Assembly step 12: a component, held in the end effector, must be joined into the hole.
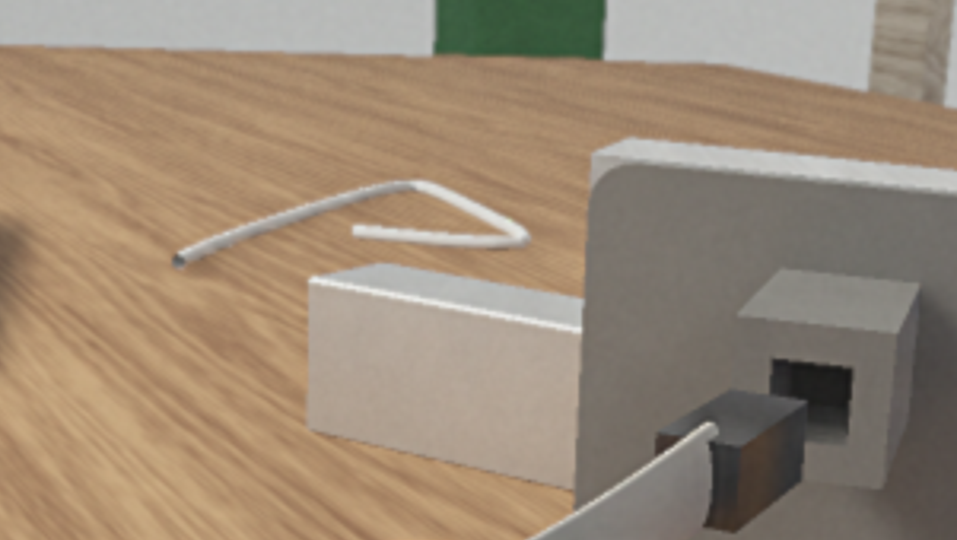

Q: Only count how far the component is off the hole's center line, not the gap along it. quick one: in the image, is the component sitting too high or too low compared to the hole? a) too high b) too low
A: a
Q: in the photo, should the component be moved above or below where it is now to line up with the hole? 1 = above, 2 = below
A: 2
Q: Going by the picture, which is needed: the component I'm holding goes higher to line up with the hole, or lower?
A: lower
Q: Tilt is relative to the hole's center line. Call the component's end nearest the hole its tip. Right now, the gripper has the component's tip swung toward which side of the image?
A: Right
